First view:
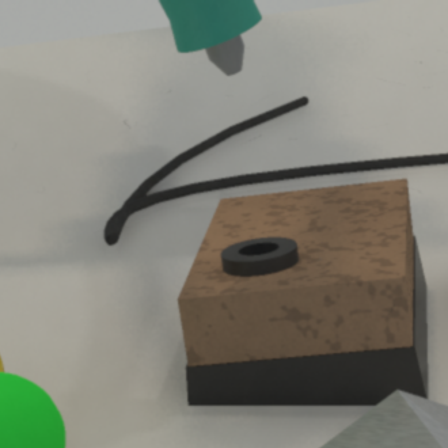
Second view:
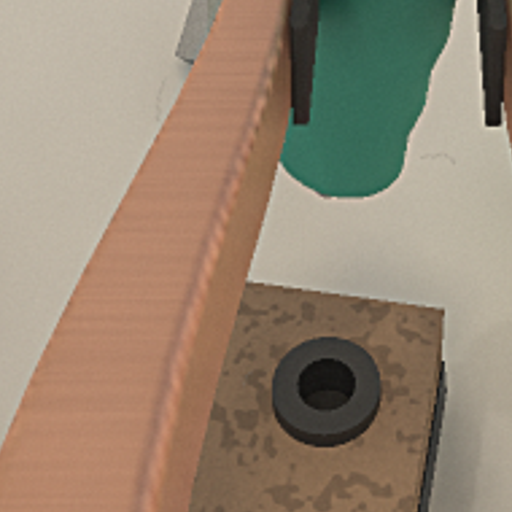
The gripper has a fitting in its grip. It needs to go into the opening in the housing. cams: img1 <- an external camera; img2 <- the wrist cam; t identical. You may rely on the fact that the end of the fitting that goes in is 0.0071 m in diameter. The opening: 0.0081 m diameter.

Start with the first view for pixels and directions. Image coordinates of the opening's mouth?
(258, 249)
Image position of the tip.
(234, 72)
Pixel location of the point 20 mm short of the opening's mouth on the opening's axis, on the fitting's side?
(244, 149)
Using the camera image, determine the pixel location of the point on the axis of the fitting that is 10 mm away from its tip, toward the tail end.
(215, 21)
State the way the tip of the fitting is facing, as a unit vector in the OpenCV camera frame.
[0.37, 0.86, 0.36]
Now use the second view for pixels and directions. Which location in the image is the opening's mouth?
(326, 384)
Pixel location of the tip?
(325, 188)
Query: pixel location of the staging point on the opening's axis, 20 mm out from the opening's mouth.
(325, 295)
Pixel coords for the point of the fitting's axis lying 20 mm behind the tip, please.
(361, 74)
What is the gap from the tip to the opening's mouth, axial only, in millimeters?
35.6
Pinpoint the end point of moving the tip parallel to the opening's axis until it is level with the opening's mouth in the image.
(328, 354)
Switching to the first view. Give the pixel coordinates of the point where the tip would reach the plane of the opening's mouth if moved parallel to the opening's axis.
(260, 255)
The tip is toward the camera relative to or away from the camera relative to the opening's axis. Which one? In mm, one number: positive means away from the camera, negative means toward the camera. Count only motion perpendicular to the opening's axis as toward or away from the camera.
-4.6
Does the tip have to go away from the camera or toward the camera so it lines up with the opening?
away
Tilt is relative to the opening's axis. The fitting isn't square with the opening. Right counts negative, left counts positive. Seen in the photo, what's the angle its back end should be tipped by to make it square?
-13°
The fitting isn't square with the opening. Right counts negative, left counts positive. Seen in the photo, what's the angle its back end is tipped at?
13°
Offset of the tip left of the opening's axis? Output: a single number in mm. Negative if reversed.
-0.1
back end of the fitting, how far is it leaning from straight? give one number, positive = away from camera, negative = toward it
-3°
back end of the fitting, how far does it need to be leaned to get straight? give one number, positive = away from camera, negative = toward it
+3°
